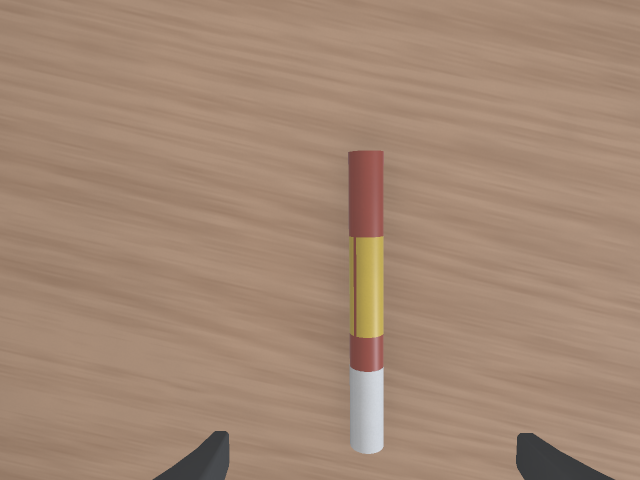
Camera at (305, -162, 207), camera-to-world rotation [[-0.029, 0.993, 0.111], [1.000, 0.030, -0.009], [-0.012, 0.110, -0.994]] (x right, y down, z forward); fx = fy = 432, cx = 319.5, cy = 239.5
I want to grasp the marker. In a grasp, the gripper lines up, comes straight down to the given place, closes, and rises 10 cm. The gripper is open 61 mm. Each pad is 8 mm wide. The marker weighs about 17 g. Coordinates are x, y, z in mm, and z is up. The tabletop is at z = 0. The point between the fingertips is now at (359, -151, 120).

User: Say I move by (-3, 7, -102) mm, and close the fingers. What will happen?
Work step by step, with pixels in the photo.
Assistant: Open fingertips: (296, 306) and (433, 307)
Their height above the table: 18 mm
Way in: clear.
Between the pads: nothing. They close 2 mm short of it.
Answer: The fingers miss it, and close on air.

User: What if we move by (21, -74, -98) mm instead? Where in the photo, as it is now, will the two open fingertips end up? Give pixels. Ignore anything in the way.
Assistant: (111, 356) and (248, 357)

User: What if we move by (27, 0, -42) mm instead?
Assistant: (258, 450) and (450, 451)
